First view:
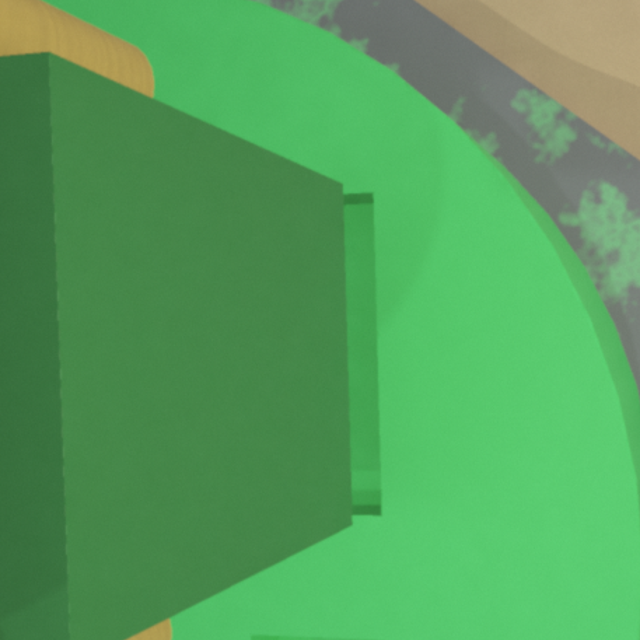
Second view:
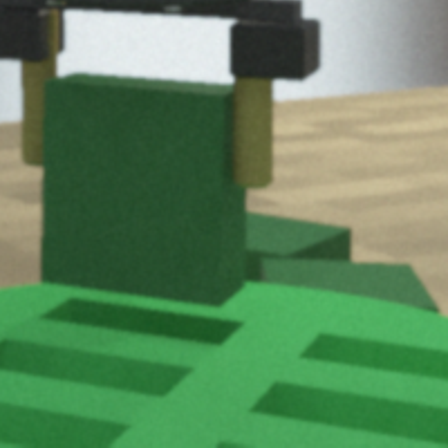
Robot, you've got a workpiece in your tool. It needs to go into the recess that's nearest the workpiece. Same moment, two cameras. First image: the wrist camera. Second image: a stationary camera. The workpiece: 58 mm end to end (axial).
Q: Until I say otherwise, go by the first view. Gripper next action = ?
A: It's lined up and straight, so push it straight in.
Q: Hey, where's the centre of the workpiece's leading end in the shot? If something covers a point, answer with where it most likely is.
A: [277, 356]
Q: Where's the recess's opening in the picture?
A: [309, 356]
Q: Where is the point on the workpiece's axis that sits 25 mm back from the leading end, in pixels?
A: [177, 359]
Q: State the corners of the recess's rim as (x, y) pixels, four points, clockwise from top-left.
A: [237, 199], [373, 192], [381, 515], [247, 514]
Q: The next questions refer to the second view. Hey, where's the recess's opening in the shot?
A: [141, 320]
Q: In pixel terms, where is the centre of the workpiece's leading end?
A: [142, 284]
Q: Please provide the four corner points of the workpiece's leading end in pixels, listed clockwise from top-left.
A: [40, 282], [72, 264], [244, 287], [219, 308]
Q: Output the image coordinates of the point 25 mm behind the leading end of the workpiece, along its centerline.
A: [144, 197]
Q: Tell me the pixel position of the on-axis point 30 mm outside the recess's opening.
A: [143, 215]
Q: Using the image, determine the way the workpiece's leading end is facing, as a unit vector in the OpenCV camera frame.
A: [-0.02, 1.00, 0.02]
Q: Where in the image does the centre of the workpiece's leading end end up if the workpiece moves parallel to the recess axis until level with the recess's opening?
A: [141, 320]
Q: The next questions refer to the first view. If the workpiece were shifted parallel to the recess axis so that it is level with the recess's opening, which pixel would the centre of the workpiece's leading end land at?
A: [308, 356]
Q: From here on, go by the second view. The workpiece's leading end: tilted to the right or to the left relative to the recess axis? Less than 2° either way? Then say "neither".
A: neither
